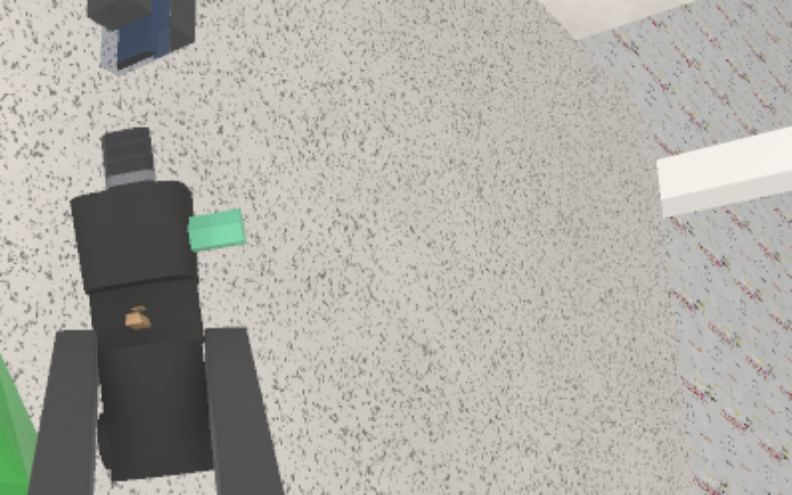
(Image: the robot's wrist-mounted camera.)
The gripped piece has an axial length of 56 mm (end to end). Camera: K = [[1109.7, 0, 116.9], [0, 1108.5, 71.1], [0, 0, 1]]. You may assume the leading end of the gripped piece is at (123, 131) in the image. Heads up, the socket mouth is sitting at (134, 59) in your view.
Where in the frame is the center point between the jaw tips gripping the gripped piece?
(151, 353)
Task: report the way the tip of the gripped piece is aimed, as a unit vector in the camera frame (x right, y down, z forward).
[-0.11, -0.93, 0.36]
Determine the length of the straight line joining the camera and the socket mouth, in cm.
19.2 cm
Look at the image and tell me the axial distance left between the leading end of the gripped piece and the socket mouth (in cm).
1.1
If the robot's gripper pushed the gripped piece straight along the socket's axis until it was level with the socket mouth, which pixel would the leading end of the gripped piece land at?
(126, 75)
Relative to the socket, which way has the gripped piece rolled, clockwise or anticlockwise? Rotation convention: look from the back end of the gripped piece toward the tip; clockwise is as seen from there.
clockwise
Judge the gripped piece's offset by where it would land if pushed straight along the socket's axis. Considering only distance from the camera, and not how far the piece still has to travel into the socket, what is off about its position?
It is too far from the camera
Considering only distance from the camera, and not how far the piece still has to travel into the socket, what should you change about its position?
Move it closer to the camera
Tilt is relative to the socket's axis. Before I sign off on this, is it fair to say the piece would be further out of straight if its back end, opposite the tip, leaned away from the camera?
Yes
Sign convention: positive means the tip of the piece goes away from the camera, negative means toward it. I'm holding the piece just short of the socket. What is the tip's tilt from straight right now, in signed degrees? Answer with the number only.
-9
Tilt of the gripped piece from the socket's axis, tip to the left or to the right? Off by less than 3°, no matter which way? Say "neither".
left
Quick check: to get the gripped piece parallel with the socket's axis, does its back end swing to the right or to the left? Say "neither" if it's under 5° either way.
left
